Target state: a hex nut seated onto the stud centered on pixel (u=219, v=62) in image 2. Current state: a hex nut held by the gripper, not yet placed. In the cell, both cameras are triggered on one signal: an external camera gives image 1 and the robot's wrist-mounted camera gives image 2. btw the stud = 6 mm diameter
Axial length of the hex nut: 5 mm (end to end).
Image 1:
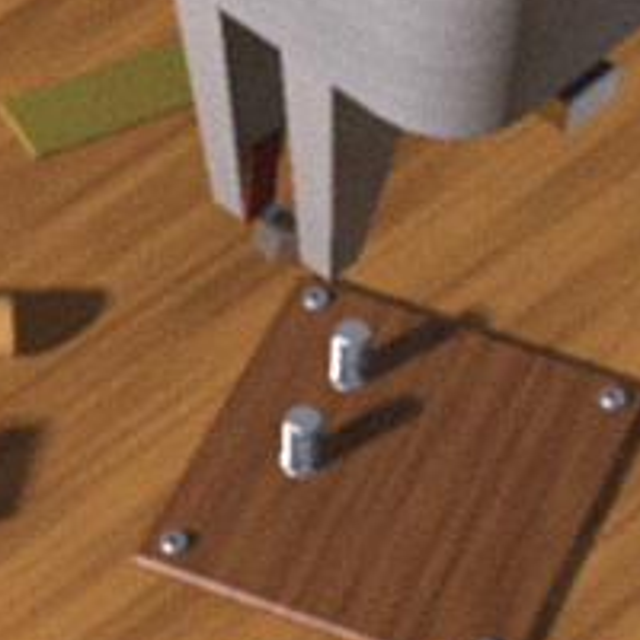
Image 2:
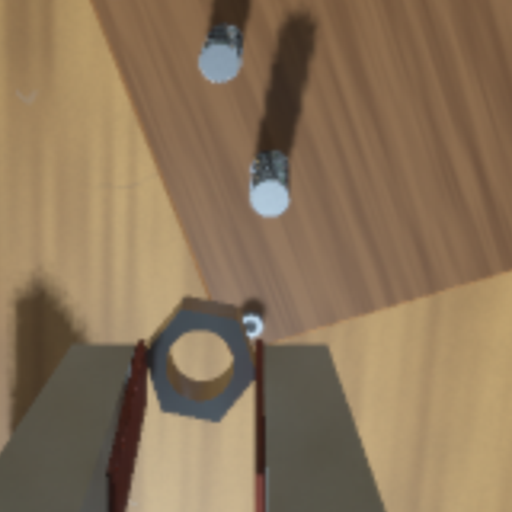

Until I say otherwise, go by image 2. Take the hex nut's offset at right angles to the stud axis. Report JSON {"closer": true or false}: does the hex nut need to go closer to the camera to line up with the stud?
{"closer": true}
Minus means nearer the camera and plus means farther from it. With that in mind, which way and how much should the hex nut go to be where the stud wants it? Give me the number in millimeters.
-19.8 mm
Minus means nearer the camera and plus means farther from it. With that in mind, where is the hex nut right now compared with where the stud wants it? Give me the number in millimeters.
+19.8 mm
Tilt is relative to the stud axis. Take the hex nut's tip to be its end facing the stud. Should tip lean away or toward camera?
toward
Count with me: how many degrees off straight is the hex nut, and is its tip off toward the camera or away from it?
17 degrees, away from the camera.
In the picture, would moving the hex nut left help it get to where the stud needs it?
Yes
